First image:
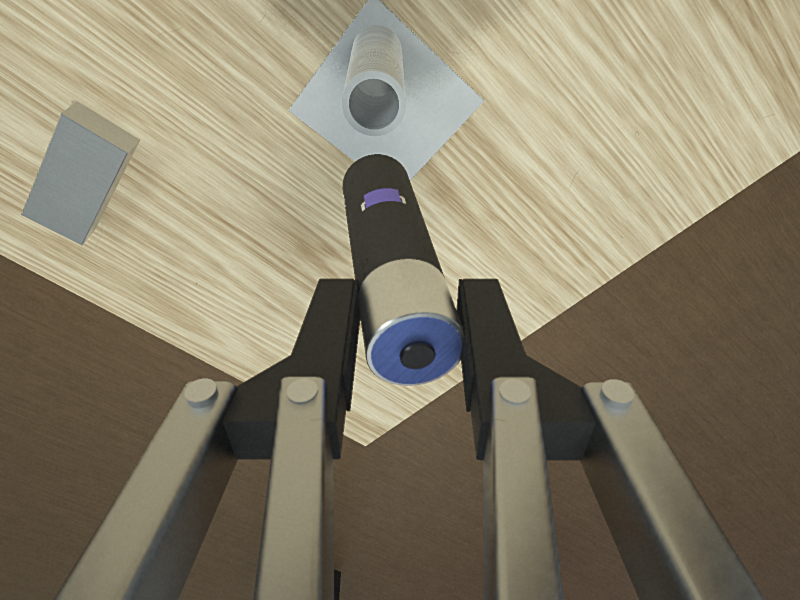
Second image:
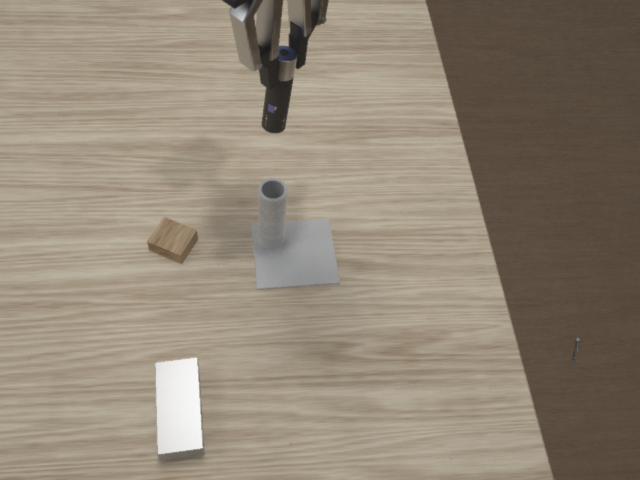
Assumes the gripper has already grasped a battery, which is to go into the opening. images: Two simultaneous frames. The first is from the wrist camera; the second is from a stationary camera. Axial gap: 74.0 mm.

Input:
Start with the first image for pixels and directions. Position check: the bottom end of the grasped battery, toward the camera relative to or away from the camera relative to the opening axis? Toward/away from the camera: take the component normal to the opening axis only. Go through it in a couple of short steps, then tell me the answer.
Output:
The first image: tip at [375, 185], opening at [374, 104]
The second image: tip at [273, 125], opening at [272, 189]
Let g be the gap along the axis, d the offset away from the first image's camera, and s the offset to the right in the first image
s ≈ 1.9 mm
In the first image it looks 20.5 mm out along the axis: 0.32 g + 0.95 d - 0.01 s = 20.5
In the second image it looks 47.9 mm out along the axis: 0.61 g - 0.59 d + 0.54 s = 47.9
Solving: g = 73.7 mm, d = -3.2 mm
Answer: Toward

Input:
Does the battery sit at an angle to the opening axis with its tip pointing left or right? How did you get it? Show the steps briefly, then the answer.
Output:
Tip at [375, 185]
50 mm back along its center line: [404, 300]
If it were straight, that would be at [371, 301]
The difference has a component of 32.5 px right
At about 5.01 px/mm, that's 32.5 / 5.01 = 6.5 mm
Its rear end leans asin(6.5 / 50) = 7° that way, so its tip points left
Answer: Left
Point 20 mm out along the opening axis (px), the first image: [372, 124]
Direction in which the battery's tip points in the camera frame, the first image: [-0.15, -0.63, 0.76]
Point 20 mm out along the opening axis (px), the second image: [273, 174]
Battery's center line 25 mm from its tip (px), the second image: [277, 99]
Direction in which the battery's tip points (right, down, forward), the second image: [-0.17, 0.61, 0.77]
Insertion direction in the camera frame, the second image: [-0.08, 0.54, 0.84]
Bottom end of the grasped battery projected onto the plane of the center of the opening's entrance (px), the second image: [271, 185]
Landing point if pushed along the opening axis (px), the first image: [379, 96]
